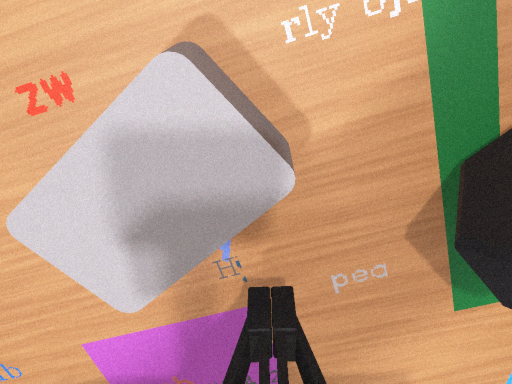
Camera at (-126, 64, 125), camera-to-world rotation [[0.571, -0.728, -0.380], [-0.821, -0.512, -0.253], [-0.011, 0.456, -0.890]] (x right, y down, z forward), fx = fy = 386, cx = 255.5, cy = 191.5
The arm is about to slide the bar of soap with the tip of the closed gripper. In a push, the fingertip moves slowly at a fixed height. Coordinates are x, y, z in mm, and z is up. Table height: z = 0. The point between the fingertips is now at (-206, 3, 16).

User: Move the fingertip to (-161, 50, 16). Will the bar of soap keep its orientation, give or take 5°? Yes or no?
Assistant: No

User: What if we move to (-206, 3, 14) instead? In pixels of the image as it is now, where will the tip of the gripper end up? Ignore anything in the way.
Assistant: (270, 295)

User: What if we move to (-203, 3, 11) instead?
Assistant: (275, 286)

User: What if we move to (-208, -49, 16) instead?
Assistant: (372, 360)

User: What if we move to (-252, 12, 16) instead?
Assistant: (187, 360)
